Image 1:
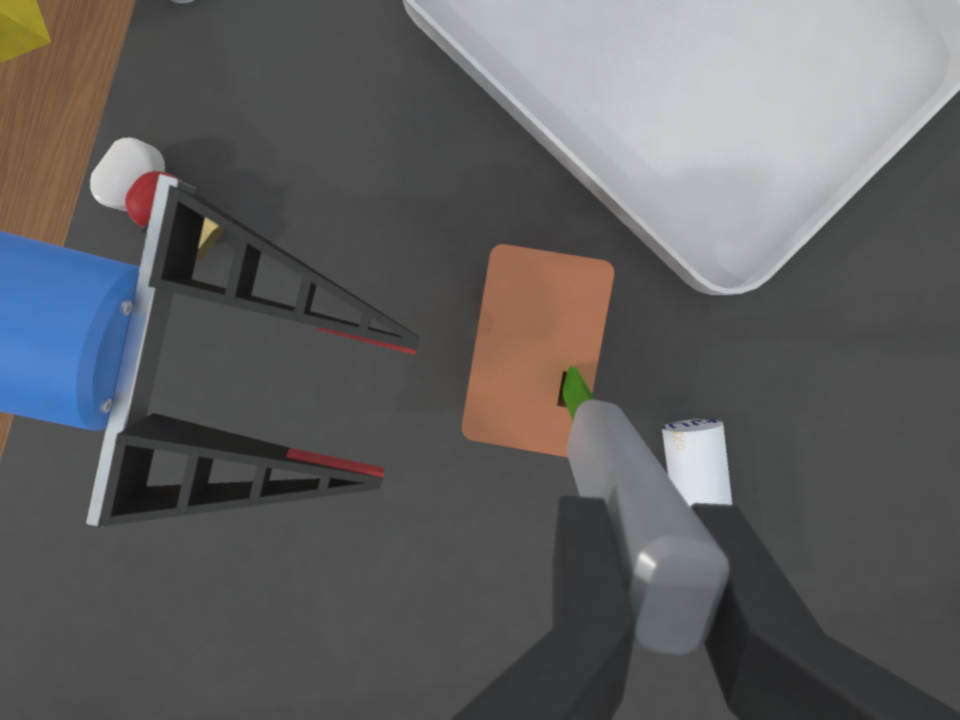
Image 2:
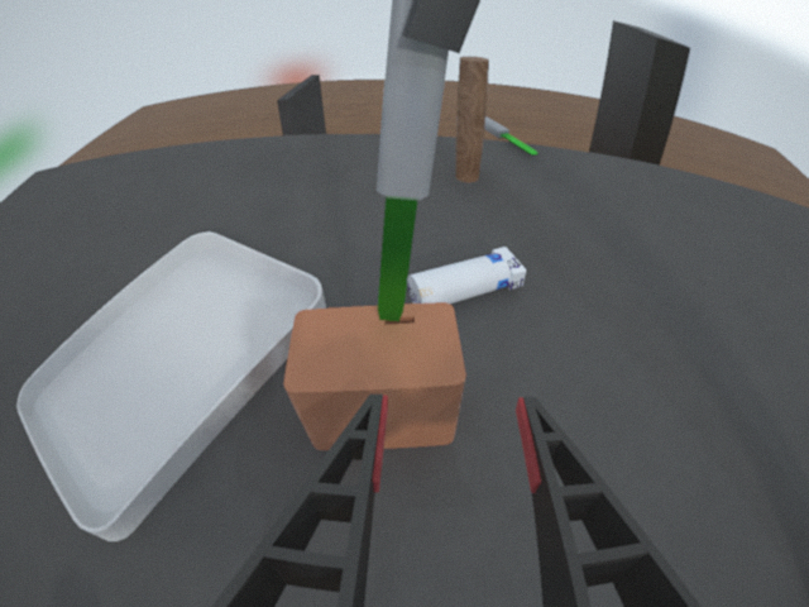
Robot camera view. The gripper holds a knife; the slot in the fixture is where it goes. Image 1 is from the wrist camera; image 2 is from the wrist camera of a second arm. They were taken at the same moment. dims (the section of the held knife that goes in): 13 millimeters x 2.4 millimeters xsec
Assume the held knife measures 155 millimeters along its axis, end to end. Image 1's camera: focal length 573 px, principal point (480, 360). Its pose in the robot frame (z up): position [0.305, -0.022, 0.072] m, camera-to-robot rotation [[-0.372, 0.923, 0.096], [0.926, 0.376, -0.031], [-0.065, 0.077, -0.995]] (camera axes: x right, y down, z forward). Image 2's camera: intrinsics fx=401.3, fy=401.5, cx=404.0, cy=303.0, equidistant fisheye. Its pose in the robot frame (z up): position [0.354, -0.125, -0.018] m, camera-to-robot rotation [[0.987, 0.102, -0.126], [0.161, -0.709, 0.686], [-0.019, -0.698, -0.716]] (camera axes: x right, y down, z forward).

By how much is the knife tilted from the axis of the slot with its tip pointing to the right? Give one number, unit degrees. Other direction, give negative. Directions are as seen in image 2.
-7
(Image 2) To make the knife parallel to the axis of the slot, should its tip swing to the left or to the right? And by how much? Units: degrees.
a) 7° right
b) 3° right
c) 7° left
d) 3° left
a
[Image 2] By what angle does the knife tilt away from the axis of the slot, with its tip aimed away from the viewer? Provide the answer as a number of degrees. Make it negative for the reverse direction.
-3
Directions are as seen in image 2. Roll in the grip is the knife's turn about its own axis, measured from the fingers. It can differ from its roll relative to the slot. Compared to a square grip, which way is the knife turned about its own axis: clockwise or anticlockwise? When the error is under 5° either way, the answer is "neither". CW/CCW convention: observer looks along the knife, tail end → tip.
Clockwise
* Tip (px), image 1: (567, 377)
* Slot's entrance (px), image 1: (565, 389)
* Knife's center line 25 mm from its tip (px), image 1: (574, 392)
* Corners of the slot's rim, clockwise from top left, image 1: (562, 370), (573, 372), (567, 407), (556, 406)
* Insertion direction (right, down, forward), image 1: [0.06, -0.08, 0.99]
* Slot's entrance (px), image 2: (399, 320)
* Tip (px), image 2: (389, 320)
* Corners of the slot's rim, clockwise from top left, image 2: (384, 318), (414, 316), (415, 323), (384, 324)
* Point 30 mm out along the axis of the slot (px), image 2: (397, 276)
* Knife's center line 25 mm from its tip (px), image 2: (393, 282)
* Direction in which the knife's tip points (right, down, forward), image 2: [-0.09, 0.73, 0.68]
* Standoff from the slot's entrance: 0.8 mm
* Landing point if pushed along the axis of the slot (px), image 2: (389, 321)
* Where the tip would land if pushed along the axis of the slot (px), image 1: (567, 377)
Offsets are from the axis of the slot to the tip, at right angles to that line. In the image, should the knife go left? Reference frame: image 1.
Yes
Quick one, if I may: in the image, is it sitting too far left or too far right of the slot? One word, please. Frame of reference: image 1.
right
